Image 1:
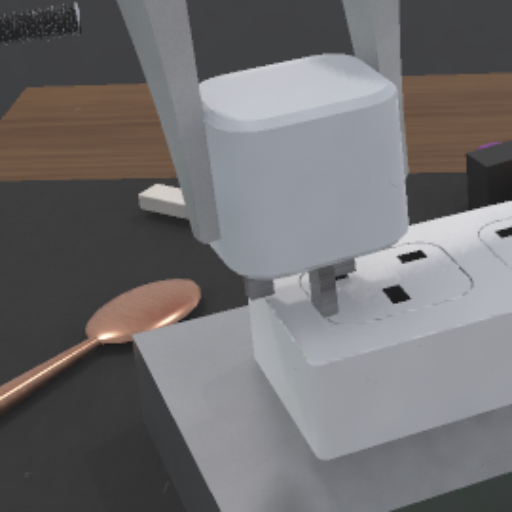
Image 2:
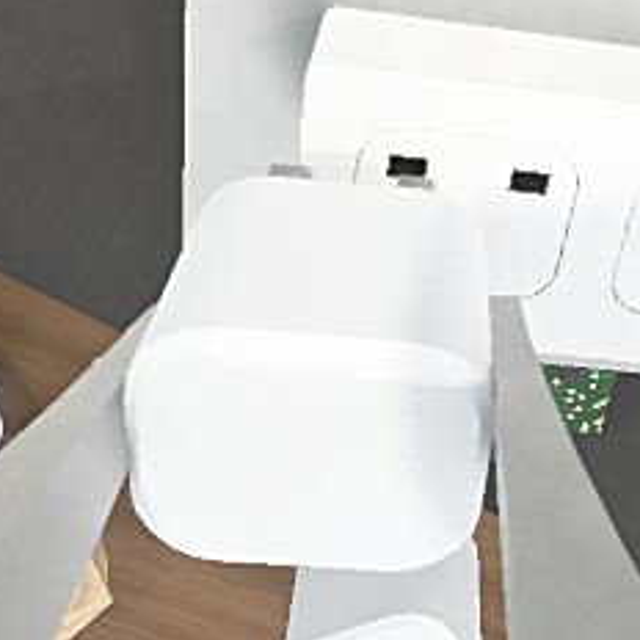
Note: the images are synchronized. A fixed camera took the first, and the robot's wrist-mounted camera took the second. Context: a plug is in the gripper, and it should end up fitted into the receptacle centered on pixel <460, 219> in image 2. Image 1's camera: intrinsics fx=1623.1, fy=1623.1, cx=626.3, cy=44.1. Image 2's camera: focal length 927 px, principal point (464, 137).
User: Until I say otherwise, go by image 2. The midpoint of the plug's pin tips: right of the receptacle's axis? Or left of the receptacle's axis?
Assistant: left
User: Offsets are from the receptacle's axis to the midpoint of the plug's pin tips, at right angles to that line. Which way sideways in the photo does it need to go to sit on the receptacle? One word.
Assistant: right
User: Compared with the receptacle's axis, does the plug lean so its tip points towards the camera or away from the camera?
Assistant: away
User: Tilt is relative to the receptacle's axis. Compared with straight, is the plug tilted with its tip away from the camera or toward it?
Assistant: It's tilted with its tip away from the camera.
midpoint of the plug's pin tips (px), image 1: (314, 298)
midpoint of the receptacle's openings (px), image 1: (385, 281)
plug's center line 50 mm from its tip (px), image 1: (294, 113)
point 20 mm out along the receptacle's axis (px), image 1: (380, 212)
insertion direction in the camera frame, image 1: [0.01, 0.94, 0.35]
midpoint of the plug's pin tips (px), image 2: (350, 224)
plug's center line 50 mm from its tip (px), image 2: (315, 427)
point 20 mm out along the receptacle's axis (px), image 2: (462, 287)
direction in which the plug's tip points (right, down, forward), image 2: [-0.02, -0.45, 0.89]
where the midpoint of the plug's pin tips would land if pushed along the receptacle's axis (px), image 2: (350, 218)
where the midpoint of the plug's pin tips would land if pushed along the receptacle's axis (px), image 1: (315, 305)
